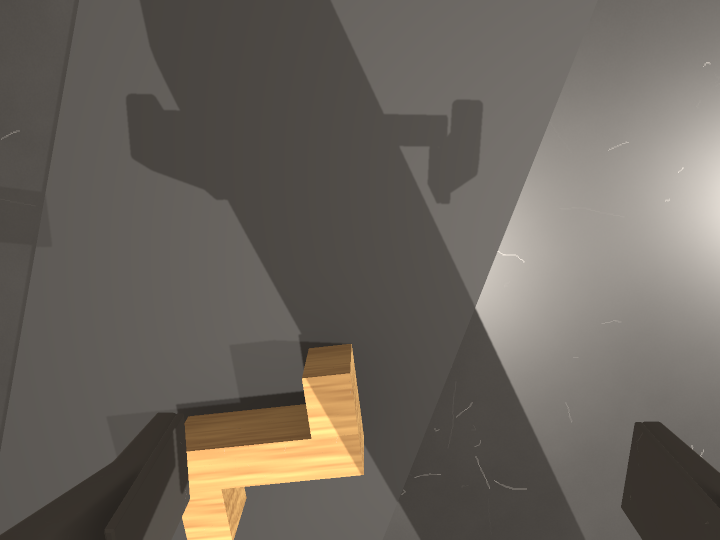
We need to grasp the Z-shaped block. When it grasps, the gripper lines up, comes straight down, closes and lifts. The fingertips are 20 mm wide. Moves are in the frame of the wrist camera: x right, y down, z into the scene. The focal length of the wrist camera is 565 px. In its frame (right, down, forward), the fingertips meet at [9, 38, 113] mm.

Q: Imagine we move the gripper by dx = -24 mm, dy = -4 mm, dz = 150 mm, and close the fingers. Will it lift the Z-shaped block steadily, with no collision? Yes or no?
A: Yes

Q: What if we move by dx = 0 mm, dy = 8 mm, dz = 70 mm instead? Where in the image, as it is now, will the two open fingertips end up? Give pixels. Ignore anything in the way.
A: [253, 410] and [524, 415]

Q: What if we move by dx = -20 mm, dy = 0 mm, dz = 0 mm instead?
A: [89, 456] and [528, 465]

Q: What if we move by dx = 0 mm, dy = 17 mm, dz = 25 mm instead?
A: [218, 492] and [578, 499]

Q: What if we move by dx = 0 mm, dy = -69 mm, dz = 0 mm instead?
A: [187, 114] and [626, 122]

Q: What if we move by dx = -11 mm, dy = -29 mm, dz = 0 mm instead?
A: [131, 311] and [571, 319]
